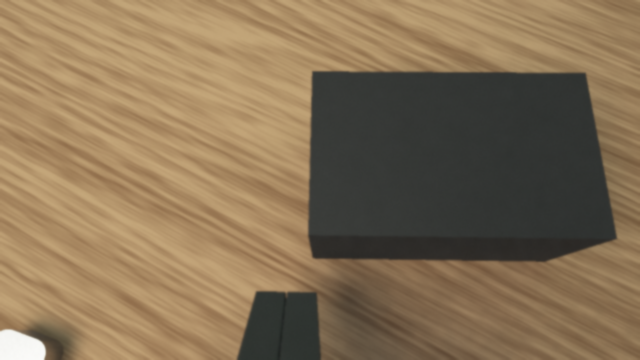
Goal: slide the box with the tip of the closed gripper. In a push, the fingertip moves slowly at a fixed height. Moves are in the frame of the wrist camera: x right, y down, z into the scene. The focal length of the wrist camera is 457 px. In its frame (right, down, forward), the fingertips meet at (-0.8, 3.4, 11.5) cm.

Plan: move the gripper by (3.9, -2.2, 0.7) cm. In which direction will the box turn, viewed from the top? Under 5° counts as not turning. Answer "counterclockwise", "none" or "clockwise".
none
